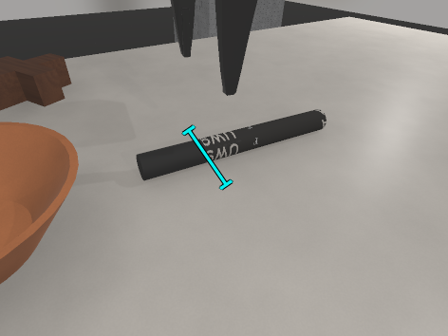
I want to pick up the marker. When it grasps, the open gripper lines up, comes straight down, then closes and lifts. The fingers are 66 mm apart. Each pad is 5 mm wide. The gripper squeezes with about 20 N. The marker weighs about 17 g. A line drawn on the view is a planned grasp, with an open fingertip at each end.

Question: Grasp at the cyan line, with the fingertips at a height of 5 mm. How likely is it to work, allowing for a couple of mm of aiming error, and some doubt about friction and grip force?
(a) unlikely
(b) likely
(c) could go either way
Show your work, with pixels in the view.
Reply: Open fingertips: (188, 130) and (226, 184)
Way in: clear.
The fingers overlap it by 11 mm from their tips.
Width at the pads: 16 mm
Once gripped, the pads press on it head-on.
Weight: about 17 g
Center of mass: (240, 140), 29 mm horizontally from the middle of where it's gripped
The pads can hold that.
Answer: b
